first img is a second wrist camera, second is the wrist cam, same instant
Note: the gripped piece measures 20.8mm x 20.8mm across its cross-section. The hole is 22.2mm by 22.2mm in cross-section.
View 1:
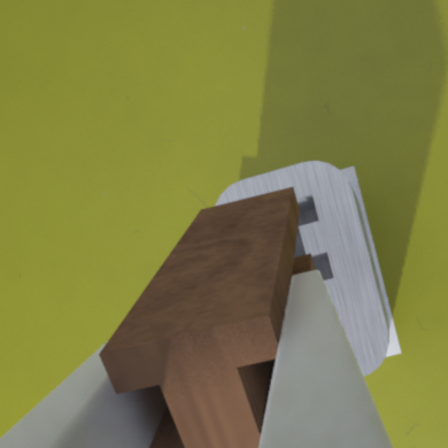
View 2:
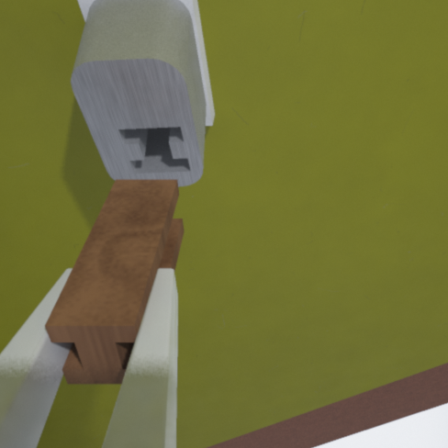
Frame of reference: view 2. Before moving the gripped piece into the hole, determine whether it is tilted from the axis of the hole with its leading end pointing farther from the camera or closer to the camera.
Farther
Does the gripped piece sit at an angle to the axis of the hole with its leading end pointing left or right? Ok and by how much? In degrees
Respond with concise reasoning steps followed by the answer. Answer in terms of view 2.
Leading end at (151, 206)
50 mm back along its center line: (118, 300)
If it were straight, that would be at (136, 335)
The difference has a component of 20.7 px left
At about 3.6 px/mm, that's 20.7 / 3.6 = 5.8 mm
Its rear end leans asin(5.8 / 50) = 7° that way, so its leading end points right
Answer: Right, 7 deg
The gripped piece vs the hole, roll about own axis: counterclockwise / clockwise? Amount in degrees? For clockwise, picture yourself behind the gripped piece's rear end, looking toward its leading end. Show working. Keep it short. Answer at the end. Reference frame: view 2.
Across its leading end, its midline runs from (121, 206) to (180, 206)
Matched to the hole, that would run from (121, 207) to (180, 205)
So it's rolled about 2° clockwise
Answer: Clockwise, 2 deg
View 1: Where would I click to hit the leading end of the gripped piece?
(260, 243)
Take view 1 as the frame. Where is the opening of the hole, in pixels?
(282, 247)
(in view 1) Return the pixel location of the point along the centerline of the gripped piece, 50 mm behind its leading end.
(232, 338)
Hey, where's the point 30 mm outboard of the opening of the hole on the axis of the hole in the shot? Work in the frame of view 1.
(259, 244)
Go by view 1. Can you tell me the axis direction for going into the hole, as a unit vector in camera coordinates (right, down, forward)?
[0.11, -0.13, 0.99]
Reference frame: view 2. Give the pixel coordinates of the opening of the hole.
(156, 151)
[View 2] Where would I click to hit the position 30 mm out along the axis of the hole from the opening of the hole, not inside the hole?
(148, 213)
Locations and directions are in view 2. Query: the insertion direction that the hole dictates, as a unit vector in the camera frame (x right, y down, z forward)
[-0.03, -0.86, 0.51]
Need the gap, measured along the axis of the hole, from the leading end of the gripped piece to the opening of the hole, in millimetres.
26.4 mm
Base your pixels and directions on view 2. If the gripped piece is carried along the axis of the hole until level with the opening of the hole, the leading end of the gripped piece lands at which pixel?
(157, 152)
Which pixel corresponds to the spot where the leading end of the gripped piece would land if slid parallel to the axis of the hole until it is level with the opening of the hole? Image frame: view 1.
(280, 246)
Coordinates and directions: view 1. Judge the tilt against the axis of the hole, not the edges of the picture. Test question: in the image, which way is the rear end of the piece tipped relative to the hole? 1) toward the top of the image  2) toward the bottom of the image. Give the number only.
2
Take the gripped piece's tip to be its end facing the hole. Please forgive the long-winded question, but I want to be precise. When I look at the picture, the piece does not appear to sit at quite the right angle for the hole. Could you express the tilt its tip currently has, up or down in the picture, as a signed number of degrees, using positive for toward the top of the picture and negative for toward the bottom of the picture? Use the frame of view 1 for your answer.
+18°
